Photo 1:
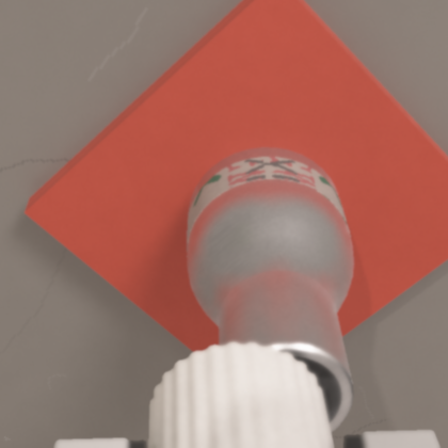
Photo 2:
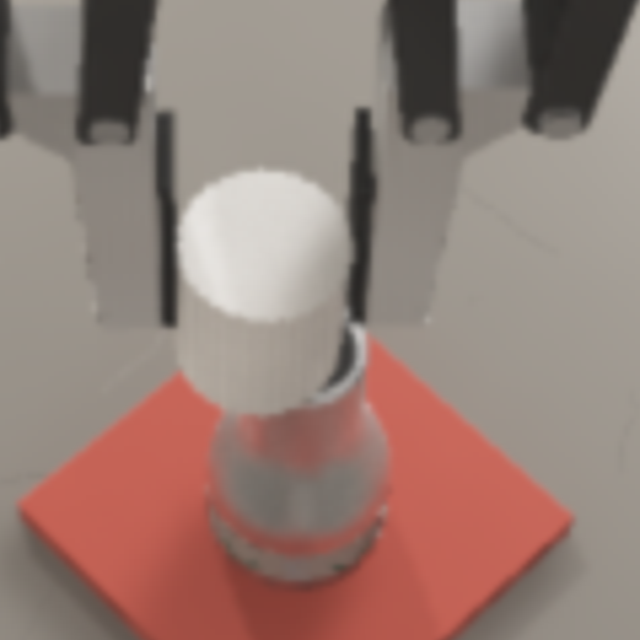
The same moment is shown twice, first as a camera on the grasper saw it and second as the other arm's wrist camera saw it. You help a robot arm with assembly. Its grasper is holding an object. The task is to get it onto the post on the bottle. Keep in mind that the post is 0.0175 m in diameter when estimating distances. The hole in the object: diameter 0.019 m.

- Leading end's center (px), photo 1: (236, 411)
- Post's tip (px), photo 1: (287, 399)
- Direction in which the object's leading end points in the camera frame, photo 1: [-0.05, -0.49, 0.87]
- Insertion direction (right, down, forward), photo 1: [-0.02, -0.47, 0.88]
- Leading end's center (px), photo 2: (256, 342)
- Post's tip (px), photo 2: (305, 348)
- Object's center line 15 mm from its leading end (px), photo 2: (261, 287)
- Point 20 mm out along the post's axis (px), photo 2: (309, 271)
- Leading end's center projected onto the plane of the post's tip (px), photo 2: (256, 349)
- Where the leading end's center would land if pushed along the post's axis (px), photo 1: (236, 401)
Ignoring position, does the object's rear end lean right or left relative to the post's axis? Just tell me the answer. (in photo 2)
Right
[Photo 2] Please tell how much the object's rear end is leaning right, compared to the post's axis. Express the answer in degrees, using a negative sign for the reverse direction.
+2
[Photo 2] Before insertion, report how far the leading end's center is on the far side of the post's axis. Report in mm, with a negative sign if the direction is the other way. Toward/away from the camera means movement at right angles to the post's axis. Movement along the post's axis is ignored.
-0.5
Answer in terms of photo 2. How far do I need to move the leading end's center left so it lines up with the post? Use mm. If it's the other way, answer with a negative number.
-6.7
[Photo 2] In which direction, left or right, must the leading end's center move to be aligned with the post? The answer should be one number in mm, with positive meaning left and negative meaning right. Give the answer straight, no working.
-6.7
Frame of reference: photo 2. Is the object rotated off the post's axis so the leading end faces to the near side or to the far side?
Far side
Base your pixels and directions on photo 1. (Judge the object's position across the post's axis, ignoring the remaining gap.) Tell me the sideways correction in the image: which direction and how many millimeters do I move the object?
Right, 6.7 mm
